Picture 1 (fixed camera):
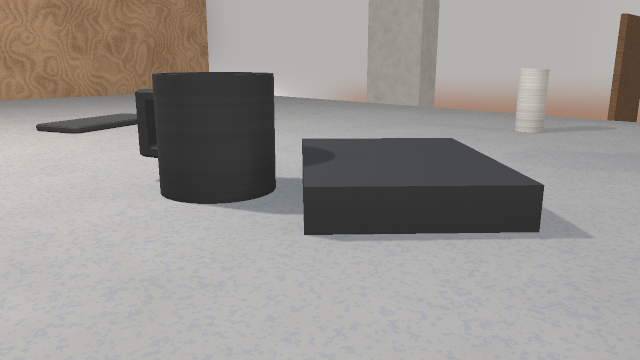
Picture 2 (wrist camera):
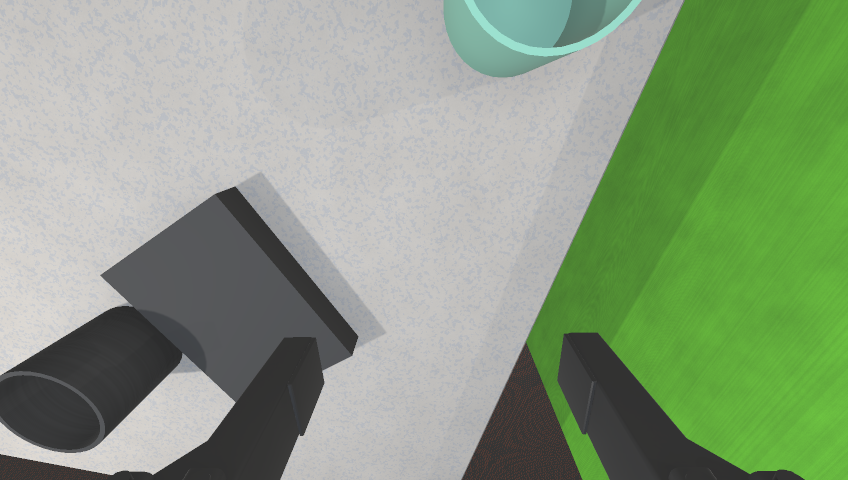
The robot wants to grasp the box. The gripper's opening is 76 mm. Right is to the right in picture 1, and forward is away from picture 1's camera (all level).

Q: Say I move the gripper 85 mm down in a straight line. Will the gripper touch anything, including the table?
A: No
